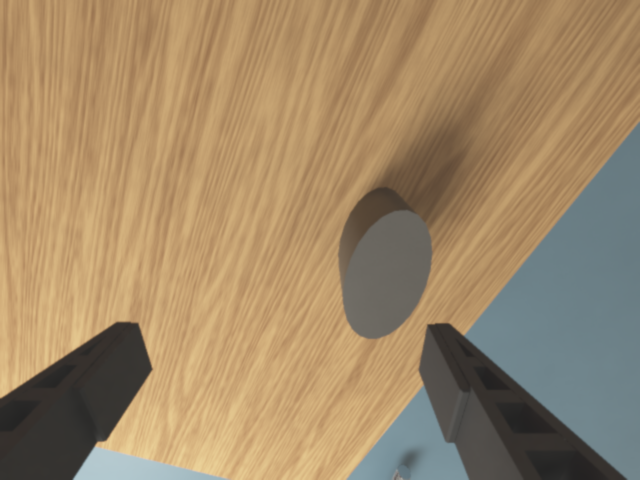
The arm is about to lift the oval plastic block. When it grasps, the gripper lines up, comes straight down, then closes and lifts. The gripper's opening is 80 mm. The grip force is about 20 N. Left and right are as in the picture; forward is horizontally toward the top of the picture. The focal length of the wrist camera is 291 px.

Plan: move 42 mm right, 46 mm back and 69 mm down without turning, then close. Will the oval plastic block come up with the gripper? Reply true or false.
false

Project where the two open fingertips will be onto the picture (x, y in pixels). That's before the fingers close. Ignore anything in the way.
(306, 319) and (445, 320)

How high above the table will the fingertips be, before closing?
20 mm

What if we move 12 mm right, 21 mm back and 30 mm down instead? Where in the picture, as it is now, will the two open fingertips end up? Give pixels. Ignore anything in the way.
(227, 330) and (420, 331)

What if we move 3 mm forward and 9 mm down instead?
(160, 318) and (414, 319)
